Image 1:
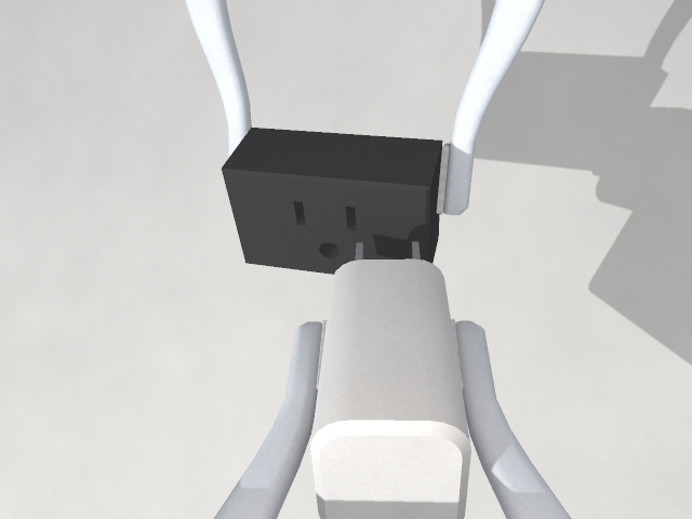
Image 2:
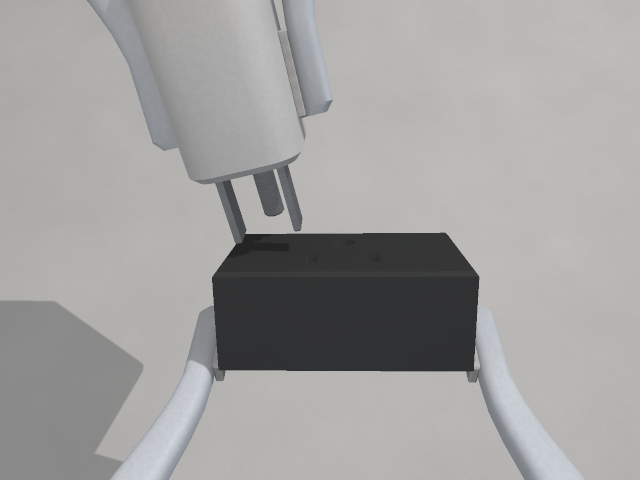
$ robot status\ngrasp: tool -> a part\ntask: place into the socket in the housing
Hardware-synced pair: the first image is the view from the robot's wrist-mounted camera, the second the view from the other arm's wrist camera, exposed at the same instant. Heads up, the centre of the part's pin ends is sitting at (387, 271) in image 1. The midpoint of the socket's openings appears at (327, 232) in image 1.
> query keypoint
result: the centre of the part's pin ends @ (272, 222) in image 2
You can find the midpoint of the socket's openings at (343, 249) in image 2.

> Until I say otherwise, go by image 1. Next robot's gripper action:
Swing the part's rear end 9° to the left and 13° away from the viewer, pivoting on its tip. Move the part 16.8 mm to the left and 0.7 mm toward the viewer. Then guide it straight in.
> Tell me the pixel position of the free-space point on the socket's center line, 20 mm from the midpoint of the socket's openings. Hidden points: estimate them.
(301, 290)
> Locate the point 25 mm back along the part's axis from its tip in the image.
(388, 340)
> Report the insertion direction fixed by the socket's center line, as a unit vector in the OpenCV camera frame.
[0.26, -0.66, 0.71]
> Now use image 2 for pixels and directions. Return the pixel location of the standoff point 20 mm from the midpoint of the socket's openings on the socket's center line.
(342, 154)
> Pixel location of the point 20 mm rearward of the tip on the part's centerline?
(246, 136)
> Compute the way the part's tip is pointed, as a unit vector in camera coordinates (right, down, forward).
[0.24, 0.89, 0.39]
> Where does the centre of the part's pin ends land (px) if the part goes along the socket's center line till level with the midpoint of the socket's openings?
(273, 242)
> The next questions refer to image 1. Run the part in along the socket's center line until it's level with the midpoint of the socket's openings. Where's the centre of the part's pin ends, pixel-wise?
(391, 258)
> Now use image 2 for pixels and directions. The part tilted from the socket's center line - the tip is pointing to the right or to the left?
right
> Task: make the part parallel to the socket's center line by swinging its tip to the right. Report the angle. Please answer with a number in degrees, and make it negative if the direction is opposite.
-13
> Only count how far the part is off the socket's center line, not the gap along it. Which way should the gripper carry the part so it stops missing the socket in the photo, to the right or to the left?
It should carry it to the right.
